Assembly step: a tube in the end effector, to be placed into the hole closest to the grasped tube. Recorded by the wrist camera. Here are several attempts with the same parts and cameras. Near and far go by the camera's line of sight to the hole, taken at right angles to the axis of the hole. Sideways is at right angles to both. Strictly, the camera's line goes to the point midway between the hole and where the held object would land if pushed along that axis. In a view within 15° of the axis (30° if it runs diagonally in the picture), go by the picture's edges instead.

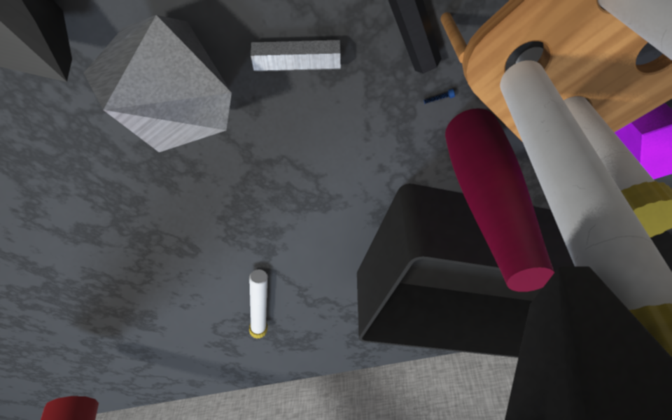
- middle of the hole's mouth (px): (528, 63)

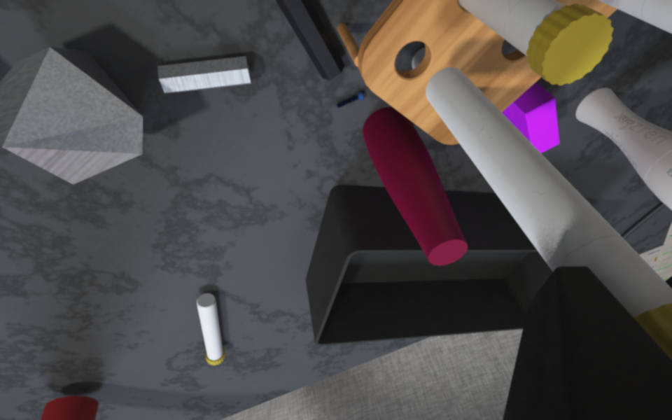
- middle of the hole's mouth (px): (413, 61)

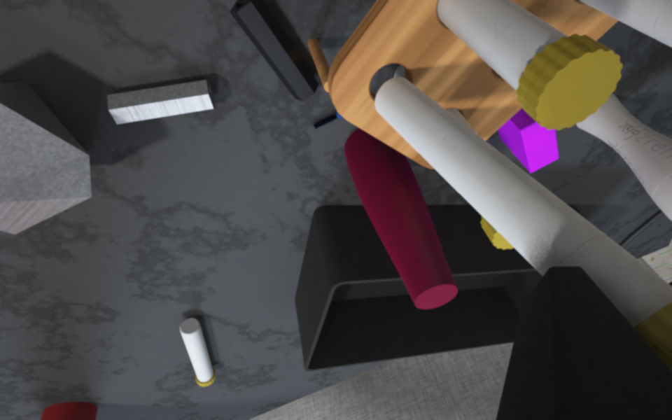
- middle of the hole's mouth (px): (390, 85)
